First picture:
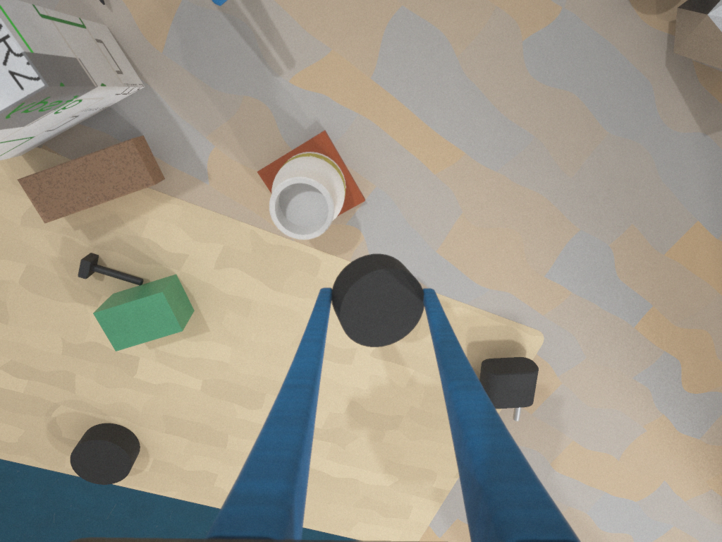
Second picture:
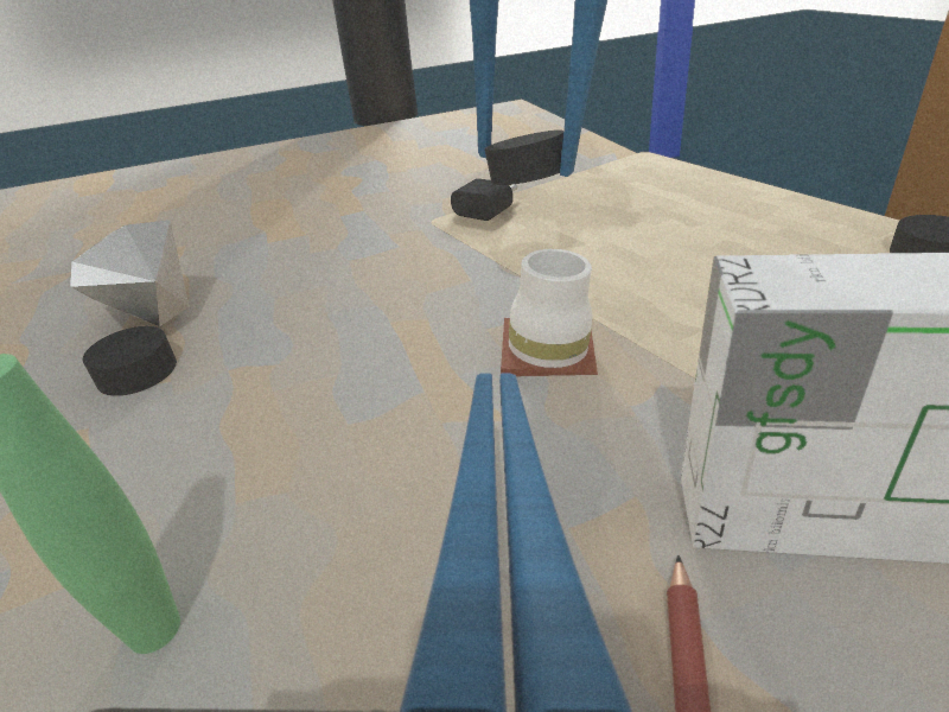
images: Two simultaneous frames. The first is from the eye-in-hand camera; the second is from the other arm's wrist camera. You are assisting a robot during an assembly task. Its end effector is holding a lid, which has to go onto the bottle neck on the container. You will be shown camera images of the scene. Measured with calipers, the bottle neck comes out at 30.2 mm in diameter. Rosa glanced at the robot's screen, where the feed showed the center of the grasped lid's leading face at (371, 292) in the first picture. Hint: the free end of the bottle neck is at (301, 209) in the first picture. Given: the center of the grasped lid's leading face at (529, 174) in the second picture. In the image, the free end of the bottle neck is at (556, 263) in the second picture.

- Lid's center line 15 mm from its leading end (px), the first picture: (382, 308)
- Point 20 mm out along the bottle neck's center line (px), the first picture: (295, 223)
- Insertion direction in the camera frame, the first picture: [0.01, -0.42, 0.91]
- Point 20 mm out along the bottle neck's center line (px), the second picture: (561, 219)
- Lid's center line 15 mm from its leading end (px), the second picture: (524, 141)
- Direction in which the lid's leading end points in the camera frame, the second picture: [0.22, 0.89, 0.41]
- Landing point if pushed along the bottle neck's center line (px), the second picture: (526, 223)
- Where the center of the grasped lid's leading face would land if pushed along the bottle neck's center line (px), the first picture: (371, 269)
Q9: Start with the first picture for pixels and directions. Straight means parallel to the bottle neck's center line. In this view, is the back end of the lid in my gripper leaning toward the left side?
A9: No
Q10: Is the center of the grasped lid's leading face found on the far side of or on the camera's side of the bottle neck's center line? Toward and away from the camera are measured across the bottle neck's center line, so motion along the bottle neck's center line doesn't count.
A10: Far side
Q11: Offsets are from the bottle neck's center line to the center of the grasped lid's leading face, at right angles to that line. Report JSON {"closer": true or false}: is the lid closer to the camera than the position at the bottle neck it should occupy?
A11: {"closer": false}
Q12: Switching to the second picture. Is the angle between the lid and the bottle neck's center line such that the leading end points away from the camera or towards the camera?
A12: Towards
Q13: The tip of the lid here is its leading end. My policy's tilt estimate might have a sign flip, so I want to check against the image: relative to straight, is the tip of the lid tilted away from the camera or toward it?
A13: The tip is tilted toward the camera.
